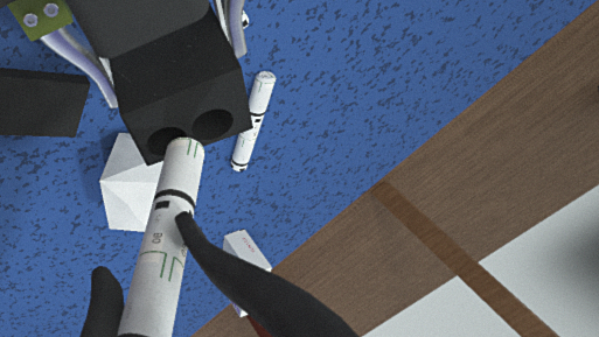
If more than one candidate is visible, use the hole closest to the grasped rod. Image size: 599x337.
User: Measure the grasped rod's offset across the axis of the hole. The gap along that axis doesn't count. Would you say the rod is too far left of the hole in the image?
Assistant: No

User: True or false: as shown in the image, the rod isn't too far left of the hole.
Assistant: True

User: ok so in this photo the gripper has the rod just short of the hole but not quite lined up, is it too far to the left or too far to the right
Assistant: too far to the right

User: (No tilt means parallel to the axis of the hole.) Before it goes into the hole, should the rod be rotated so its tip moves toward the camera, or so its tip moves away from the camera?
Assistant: It should be rotated so its tip moves toward the camera.

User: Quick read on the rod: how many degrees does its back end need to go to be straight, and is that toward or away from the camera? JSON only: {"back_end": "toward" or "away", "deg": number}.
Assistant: {"back_end": "away", "deg": 11.9}

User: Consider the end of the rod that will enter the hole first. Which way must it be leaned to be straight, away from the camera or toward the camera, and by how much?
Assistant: Toward the camera, 11.9°

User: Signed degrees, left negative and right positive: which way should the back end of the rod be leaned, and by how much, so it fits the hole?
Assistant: +19.0°
